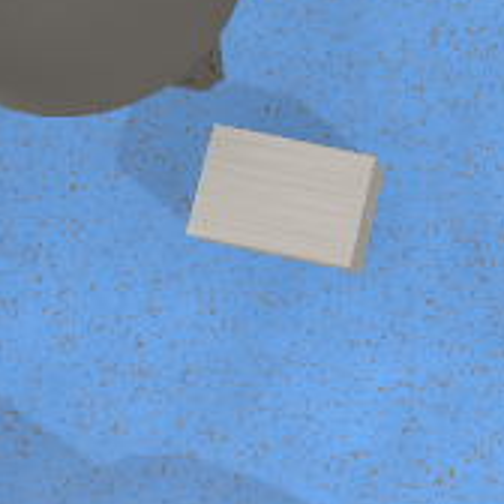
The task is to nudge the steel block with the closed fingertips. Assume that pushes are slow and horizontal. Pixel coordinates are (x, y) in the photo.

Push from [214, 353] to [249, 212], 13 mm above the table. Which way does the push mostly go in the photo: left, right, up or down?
up

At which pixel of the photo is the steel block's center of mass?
[289, 201]

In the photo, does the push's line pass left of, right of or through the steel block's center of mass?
Left of it

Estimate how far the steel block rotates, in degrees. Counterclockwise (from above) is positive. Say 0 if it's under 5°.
-24
